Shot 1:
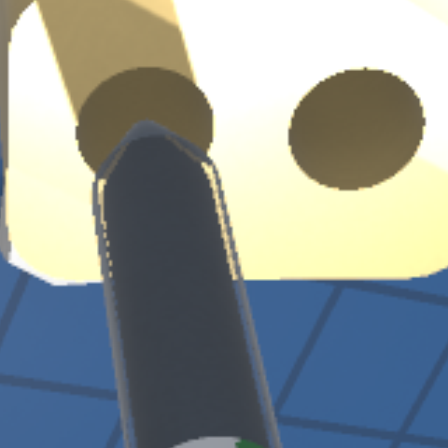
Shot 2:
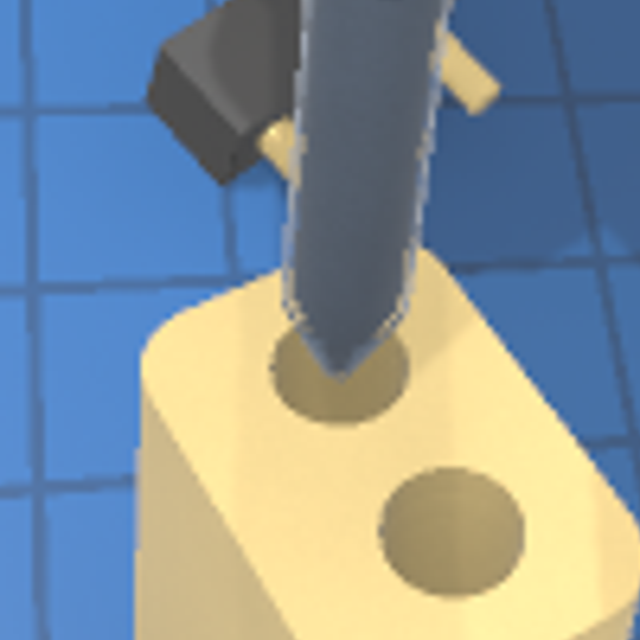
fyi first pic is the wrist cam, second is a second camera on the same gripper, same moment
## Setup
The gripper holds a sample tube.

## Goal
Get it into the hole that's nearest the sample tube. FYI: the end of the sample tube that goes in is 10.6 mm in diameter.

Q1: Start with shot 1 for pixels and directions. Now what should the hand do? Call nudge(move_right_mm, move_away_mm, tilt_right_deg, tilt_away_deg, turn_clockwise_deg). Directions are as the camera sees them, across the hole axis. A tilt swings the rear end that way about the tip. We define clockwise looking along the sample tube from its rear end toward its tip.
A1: nudge(0.0, -0.2, 0, 0, 0)
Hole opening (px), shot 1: x=145, y=130
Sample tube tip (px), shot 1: x=145, y=133
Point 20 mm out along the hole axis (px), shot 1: x=169, y=262
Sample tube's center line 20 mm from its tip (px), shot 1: x=169, y=265
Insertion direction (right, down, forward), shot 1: [-0.09, -0.66, 0.75]
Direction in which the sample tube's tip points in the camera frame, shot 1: [-0.09, -0.66, 0.75]
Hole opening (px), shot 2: x=340, y=367
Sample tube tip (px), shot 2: x=338, y=367
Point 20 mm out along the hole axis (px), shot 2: x=358, y=205
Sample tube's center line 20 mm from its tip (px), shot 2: x=355, y=205
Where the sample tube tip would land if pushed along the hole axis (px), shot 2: x=338, y=368
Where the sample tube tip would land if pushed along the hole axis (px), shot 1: x=145, y=132
